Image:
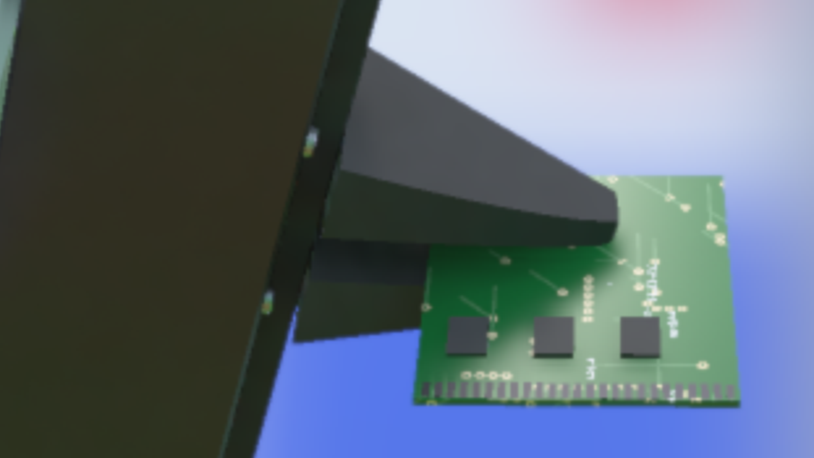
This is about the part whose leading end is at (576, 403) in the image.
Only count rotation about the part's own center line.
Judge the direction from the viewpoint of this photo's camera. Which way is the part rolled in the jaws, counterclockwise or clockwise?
Counterclockwise
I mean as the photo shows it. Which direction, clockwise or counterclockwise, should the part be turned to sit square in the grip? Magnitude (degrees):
Clockwise, 17°
